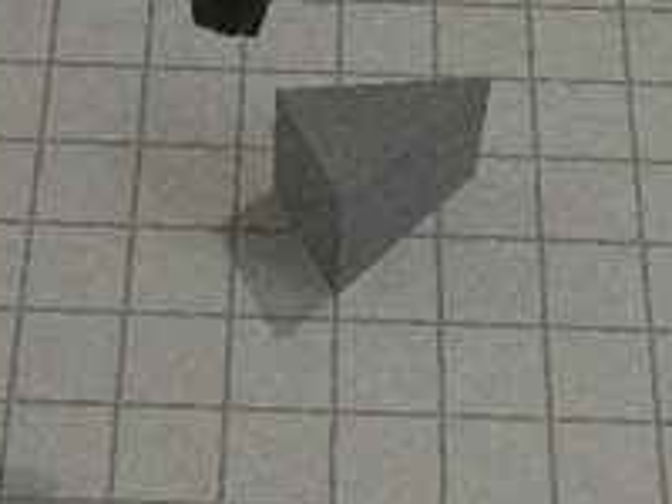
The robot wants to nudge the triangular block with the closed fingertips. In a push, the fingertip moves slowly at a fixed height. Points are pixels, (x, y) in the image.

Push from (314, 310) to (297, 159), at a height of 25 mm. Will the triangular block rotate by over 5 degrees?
Yes.
